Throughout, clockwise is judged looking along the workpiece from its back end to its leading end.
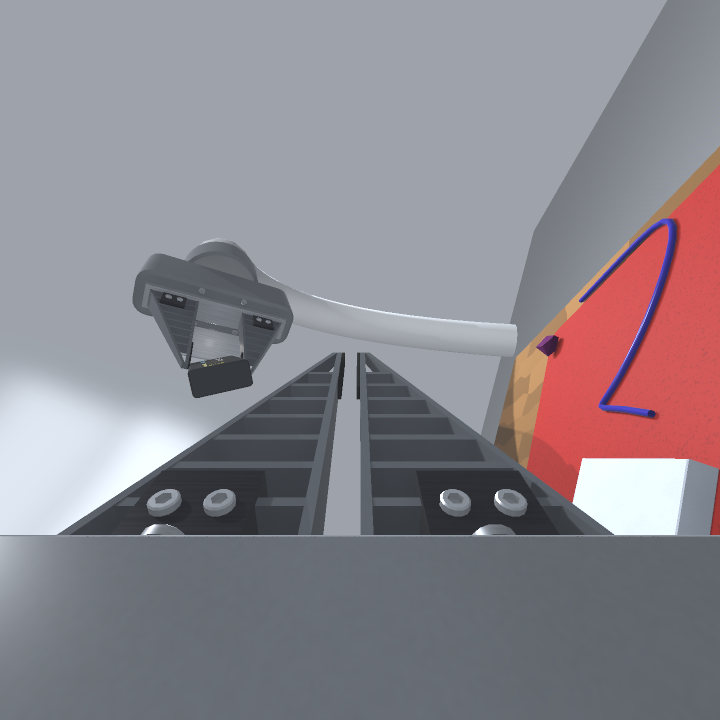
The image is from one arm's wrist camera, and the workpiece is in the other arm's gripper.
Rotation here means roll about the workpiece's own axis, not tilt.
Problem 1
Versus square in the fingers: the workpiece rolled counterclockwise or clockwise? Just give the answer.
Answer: clockwise

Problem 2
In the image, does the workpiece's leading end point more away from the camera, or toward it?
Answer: toward
